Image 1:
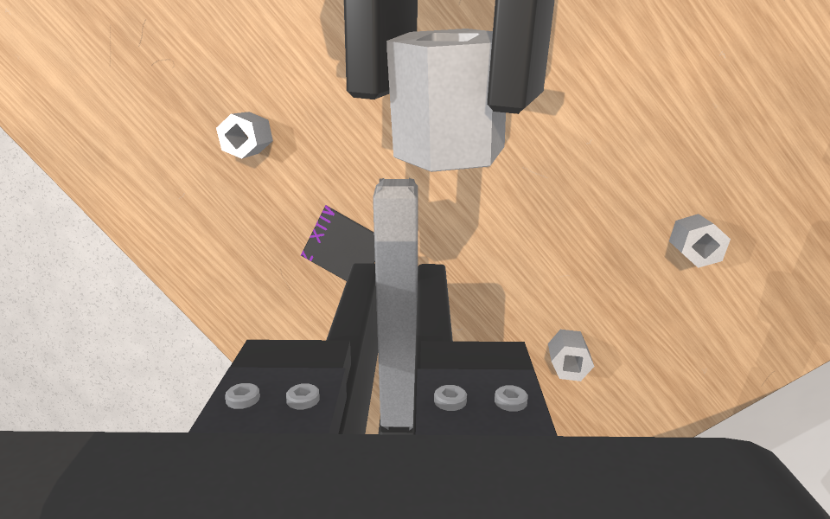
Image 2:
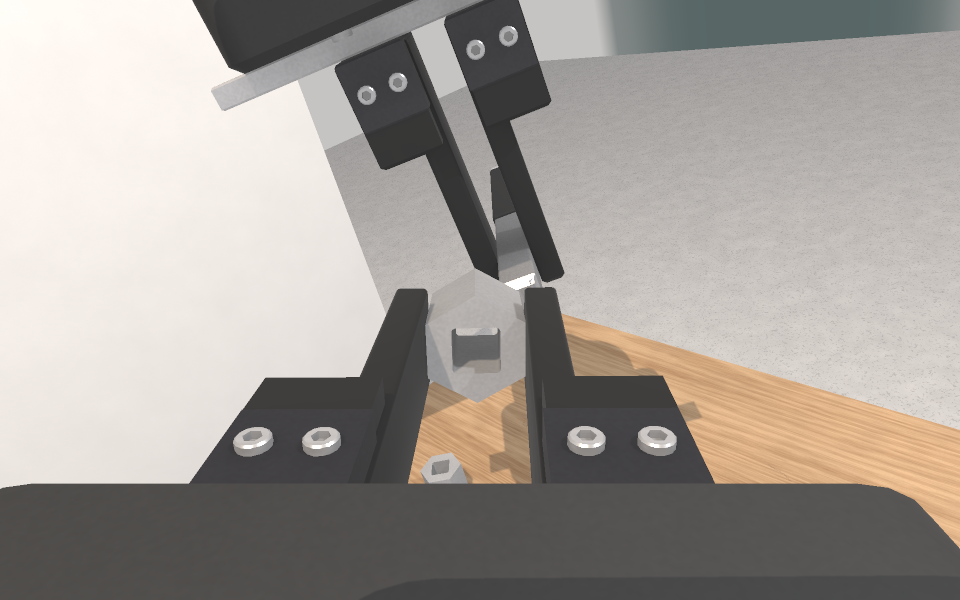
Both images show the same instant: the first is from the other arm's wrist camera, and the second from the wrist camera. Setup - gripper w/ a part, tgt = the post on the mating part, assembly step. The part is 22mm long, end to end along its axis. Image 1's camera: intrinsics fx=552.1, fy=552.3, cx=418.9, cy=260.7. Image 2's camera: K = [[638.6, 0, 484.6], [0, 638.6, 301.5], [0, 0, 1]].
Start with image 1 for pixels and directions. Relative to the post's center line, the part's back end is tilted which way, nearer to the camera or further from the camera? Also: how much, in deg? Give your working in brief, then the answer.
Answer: If it were straight, the part would be seen about 76° from end-on
It's seen about 71° from end-on
Its back end leans 76 - 71 = 5° nearer to the camera, so its leading end points further from the camera
Final answer: Nearer, 5°

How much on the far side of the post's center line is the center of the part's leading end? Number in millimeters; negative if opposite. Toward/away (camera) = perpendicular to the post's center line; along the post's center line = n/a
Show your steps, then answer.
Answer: Image 1: leading end at (449, 153), post at (396, 182)
Image 2: leading end at (476, 315), post at (523, 298)
Let g be the gap along the axis, d the offset away from image 1's camera, and s the offset to the right in image 1
s ≈ 11.3 mm
In image 1 it looks 5.9 mm out along the axis: 0.96 g + 0.3 d - 0.01 s = 5.9
In image 2 it looks 2.2 mm out along the axis: 0.38 g + 0.91 d + 0.19 s = 2.2
Solving: g = 7.2 mm, d = -2.9 mm
Final answer: -2.9

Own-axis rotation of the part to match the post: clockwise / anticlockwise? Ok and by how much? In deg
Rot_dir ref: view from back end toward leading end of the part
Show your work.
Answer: Across its leading end, its midline runs from (404, 149) to (497, 157)
Matched to the post, that would run from (400, 154) to (498, 151)
So it's rolled about 20° clockwise
Final answer: Anticlockwise, 20°

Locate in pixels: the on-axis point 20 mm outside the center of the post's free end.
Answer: (394, 86)

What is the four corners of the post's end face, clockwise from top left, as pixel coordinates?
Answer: (379, 177), (414, 177), (413, 188), (376, 188)

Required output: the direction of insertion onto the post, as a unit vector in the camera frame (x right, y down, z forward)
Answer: [0.00, 0.90, 0.43]

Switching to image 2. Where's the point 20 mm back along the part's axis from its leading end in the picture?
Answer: (476, 346)

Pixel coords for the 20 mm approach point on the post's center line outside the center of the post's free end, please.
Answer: (529, 333)

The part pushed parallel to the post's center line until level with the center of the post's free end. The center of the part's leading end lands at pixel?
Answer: (476, 303)

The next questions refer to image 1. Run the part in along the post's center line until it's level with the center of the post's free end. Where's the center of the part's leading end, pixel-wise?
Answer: (448, 187)

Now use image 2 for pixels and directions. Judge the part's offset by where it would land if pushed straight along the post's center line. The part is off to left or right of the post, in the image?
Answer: Left

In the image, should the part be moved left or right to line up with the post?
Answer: Right
